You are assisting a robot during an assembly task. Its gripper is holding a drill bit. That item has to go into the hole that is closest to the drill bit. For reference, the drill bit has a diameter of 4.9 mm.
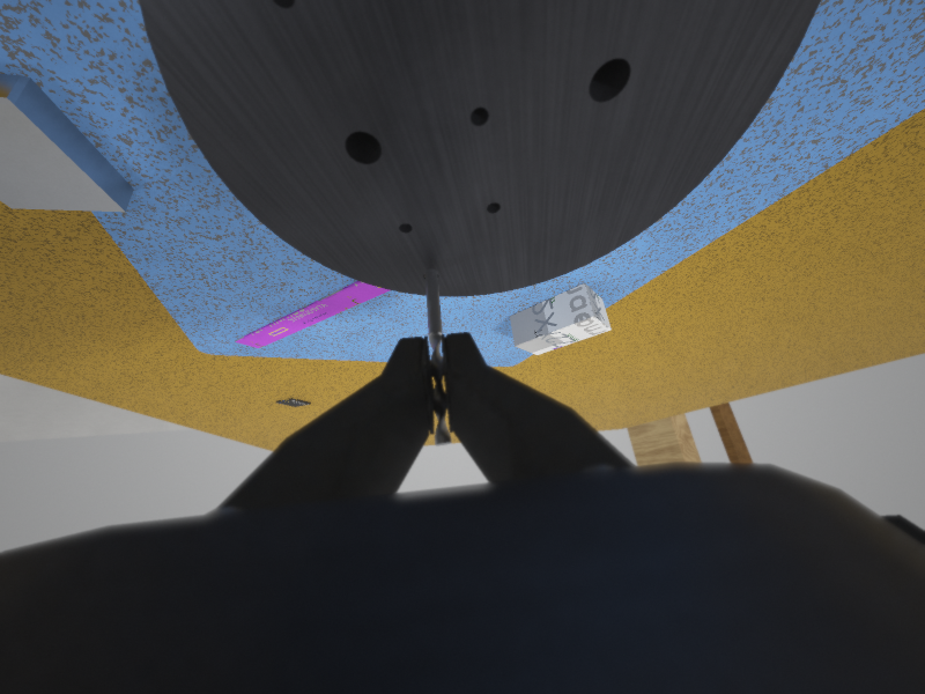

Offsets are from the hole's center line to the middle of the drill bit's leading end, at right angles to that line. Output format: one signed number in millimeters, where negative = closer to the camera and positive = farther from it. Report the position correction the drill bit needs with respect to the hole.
5.3
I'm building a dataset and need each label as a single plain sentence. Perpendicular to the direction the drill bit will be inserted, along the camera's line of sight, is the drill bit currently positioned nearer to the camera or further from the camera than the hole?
It is positioned nearer to the camera.
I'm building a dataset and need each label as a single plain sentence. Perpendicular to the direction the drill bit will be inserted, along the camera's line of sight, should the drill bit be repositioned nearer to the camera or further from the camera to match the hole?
It should be repositioned further from the camera.
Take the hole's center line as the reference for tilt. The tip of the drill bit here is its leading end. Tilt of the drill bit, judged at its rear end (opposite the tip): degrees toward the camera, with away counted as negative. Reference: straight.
10°
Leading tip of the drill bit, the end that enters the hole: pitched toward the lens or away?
Away
